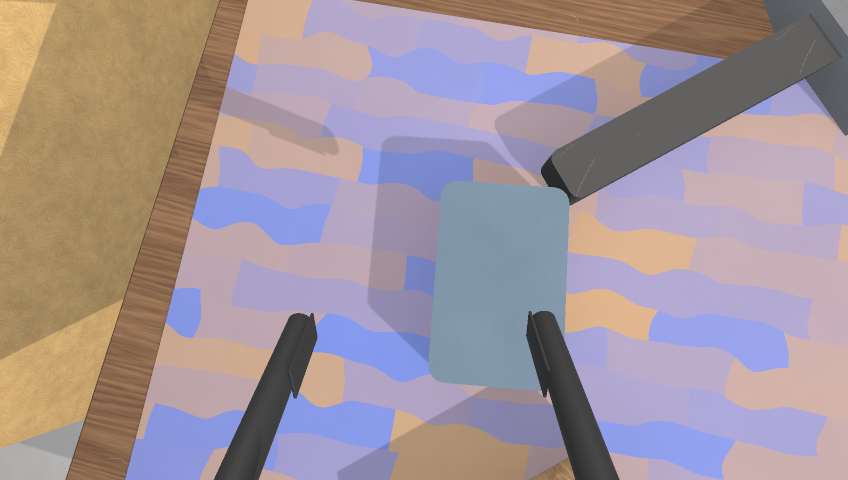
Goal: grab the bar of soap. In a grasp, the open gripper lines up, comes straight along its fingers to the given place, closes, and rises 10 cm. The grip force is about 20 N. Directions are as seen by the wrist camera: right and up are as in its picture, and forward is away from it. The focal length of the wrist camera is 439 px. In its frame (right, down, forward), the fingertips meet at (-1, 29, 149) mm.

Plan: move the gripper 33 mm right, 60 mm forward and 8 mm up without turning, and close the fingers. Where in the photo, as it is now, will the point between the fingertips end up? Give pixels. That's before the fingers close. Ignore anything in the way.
(490, 282)

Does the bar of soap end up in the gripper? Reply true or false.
true
